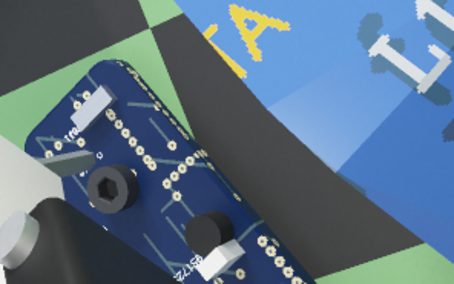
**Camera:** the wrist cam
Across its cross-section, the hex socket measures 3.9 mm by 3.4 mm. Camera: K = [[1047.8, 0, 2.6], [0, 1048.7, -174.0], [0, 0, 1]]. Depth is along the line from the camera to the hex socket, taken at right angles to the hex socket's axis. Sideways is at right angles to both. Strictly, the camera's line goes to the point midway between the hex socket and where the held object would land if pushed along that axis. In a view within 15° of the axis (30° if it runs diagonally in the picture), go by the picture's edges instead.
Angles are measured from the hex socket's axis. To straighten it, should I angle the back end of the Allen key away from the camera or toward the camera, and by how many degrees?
Away from the camera, 2 degrees

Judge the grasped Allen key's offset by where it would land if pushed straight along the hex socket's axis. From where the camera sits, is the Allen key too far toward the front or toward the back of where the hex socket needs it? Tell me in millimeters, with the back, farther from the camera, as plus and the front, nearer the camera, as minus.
-3.4 mm

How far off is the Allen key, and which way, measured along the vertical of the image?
5.2 mm toward the top
